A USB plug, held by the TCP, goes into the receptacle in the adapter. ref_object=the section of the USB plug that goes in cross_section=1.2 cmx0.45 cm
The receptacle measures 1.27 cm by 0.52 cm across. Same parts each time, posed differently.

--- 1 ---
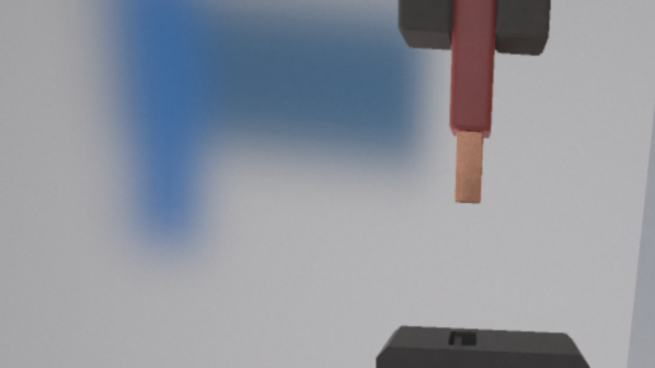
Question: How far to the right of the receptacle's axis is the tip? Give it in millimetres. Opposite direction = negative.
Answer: 0
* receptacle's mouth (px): (462, 338)

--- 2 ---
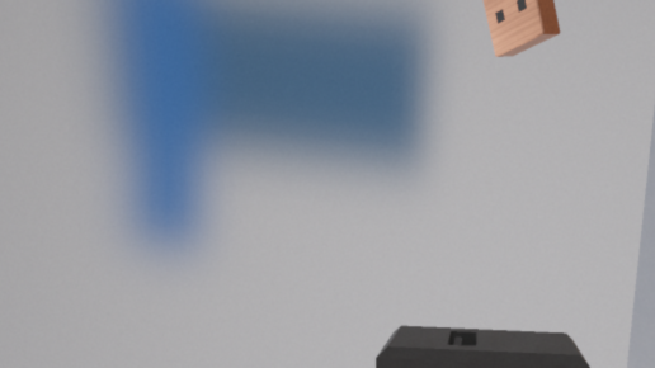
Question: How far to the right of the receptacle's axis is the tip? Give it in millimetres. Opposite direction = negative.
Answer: 9
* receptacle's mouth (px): (462, 338)

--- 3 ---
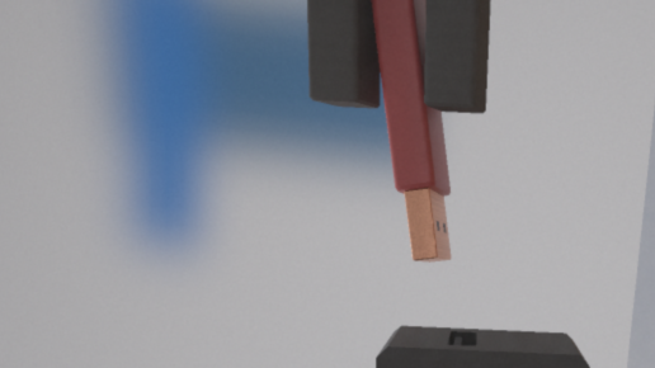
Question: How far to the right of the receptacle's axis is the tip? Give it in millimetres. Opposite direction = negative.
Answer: -6
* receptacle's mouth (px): (462, 338)

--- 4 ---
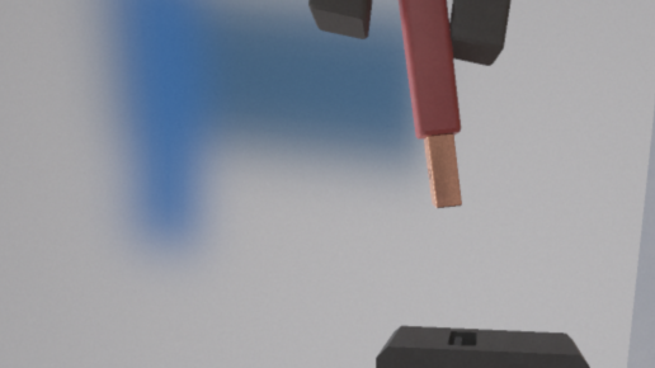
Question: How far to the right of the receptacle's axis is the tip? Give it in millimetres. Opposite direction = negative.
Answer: -4
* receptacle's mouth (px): (462, 338)

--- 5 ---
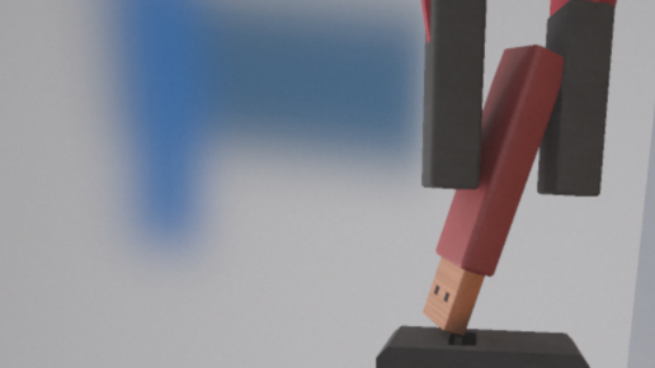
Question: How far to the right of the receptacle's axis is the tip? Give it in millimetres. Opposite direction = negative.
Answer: -4
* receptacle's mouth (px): (462, 338)

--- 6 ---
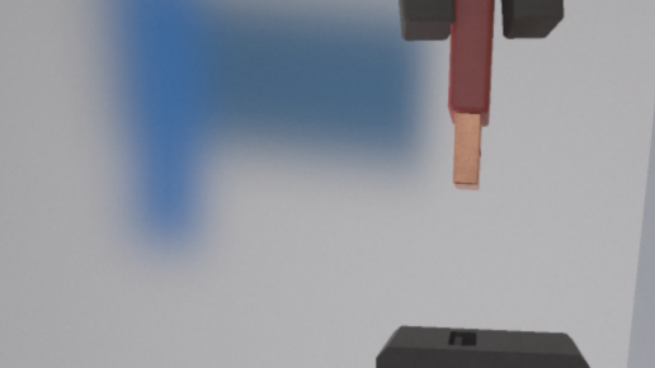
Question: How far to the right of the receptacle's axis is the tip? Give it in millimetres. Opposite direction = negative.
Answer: 0
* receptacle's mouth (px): (462, 338)

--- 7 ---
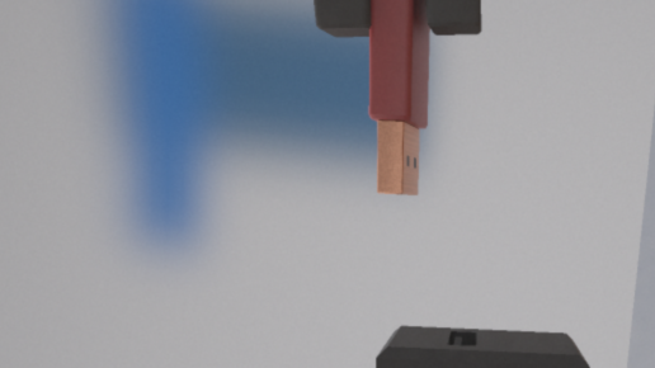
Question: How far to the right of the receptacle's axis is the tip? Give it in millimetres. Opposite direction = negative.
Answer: -12
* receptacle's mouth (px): (462, 338)

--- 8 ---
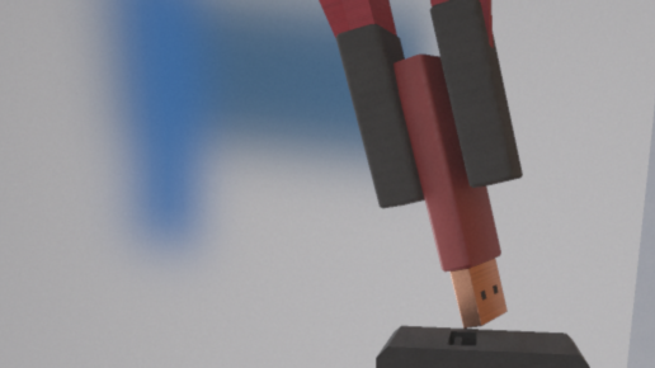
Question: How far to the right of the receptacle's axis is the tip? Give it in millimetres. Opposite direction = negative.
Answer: 4
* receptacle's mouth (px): (462, 338)
